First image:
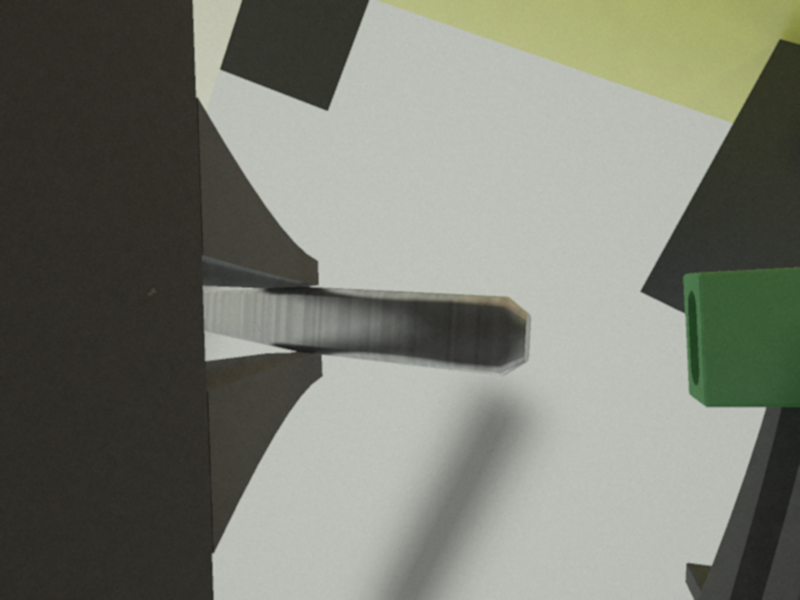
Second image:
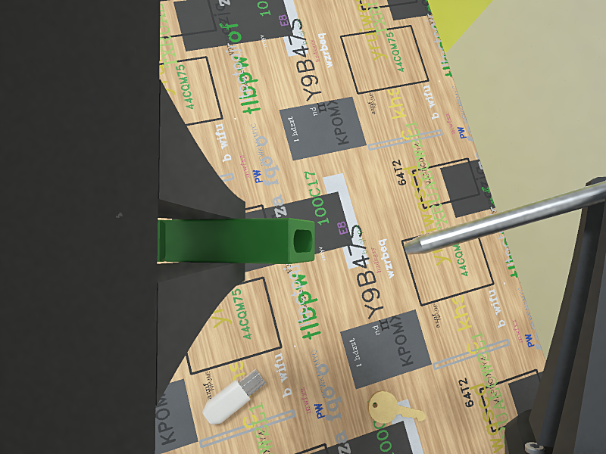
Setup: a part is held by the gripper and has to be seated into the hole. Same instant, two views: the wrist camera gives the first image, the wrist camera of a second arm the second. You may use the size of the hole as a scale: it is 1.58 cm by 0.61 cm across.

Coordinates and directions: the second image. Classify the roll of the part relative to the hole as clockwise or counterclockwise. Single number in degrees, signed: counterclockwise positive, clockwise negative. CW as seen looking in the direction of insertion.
2
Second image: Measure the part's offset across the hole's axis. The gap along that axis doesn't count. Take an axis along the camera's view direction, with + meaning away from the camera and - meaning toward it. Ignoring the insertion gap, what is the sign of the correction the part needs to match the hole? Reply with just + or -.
-
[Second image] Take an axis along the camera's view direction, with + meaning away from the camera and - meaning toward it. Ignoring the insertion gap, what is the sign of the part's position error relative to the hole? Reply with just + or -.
+
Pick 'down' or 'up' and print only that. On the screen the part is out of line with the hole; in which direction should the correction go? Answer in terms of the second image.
up
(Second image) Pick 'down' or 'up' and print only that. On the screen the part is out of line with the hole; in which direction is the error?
down
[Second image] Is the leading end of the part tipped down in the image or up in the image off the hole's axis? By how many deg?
down, 17°
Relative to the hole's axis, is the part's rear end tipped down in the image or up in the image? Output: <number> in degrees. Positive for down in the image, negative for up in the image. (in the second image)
-17
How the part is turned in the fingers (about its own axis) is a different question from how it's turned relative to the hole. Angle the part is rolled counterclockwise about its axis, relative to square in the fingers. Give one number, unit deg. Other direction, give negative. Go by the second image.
1
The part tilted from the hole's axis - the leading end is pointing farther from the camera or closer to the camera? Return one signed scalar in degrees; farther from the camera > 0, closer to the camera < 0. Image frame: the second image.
-5
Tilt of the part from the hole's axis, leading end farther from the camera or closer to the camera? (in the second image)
closer
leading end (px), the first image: (527, 338)
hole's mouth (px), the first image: (693, 337)
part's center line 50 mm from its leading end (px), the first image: (300, 319)
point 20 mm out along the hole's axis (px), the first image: (568, 341)
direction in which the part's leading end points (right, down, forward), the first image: [0.86, 0.05, -0.50]
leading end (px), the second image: (405, 249)
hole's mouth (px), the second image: (303, 241)
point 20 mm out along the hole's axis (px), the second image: (377, 241)
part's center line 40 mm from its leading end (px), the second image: (572, 200)
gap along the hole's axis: 27 mm
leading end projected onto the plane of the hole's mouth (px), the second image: (304, 248)
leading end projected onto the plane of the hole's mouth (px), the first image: (696, 332)
